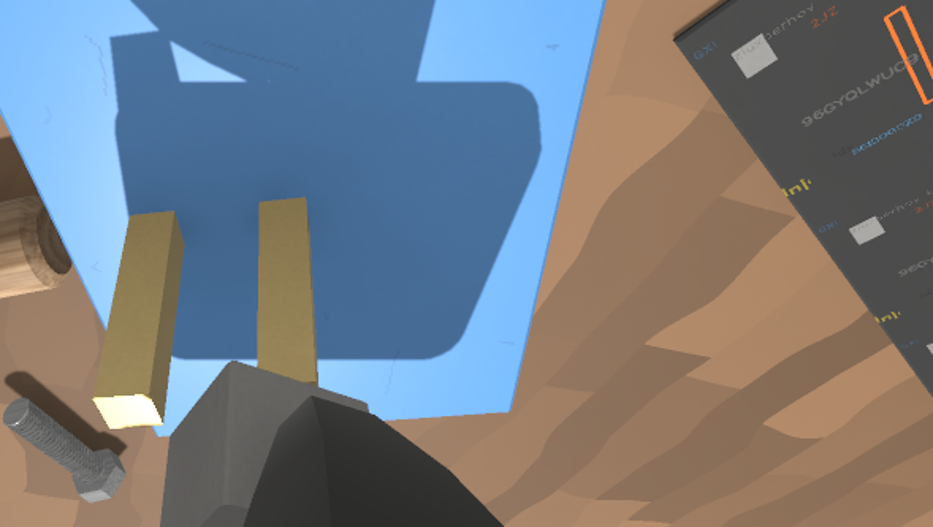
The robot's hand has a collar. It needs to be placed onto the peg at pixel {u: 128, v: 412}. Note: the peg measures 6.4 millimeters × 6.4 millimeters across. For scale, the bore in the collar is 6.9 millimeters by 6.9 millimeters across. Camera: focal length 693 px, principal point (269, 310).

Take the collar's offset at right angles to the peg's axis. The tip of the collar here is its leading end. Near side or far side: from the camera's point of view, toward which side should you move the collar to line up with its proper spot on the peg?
Far side

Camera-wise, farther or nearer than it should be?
Nearer

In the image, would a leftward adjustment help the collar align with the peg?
Yes

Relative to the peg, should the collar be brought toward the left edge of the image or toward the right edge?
It should be brought toward the left edge.

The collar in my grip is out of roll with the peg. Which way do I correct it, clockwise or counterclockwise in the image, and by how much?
Counterclockwise, by 35°.
